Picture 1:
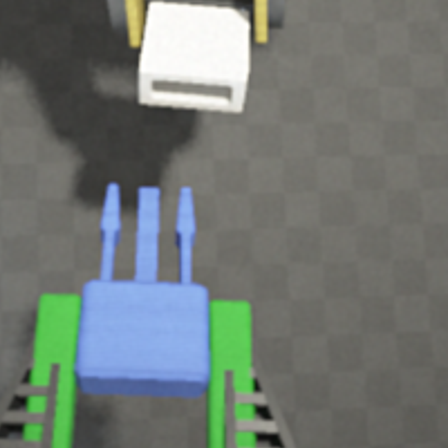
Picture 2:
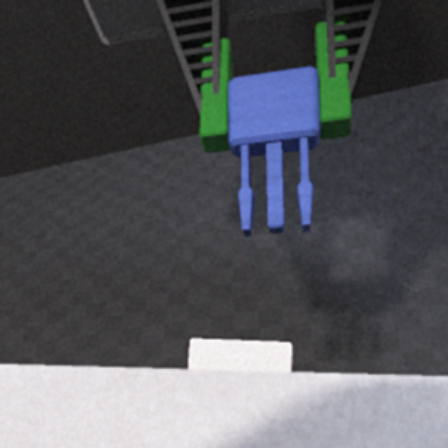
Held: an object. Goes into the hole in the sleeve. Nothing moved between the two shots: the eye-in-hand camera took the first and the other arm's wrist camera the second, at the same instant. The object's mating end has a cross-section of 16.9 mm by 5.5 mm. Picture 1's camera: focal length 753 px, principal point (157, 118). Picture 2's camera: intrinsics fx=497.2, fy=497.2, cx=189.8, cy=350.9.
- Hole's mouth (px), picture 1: (191, 91)
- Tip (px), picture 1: (149, 195)
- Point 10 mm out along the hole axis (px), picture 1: (188, 127)
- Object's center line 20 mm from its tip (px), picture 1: (145, 289)
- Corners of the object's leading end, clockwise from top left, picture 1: (108, 184), (190, 188), (188, 205), (109, 202)
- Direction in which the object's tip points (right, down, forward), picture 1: [0.02, -0.74, 0.67]
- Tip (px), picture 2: (276, 230)
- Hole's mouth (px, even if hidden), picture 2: (242, 343)
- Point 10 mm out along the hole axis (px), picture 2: (245, 300)
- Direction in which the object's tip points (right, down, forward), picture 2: [0.01, 0.99, -0.10]
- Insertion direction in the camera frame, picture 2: [-0.07, 0.99, -0.11]
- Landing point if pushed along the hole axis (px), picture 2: (270, 345)
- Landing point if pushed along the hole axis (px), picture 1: (162, 92)
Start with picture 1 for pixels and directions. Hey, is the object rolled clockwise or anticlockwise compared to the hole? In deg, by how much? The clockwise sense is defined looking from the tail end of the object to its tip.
Clockwise, 0.2°
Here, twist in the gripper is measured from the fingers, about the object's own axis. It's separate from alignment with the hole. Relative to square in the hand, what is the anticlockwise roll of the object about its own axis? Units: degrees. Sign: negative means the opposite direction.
0.0
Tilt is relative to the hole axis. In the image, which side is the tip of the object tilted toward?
Left
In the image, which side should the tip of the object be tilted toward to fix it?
Right
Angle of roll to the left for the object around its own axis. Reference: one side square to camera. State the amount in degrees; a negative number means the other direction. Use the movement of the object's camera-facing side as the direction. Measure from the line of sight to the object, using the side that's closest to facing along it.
0.0
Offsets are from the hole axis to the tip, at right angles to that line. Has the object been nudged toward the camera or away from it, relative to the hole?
Away from it
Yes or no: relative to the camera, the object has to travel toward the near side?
Yes
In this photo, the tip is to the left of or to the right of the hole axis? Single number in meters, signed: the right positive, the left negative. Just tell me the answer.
-0.0062
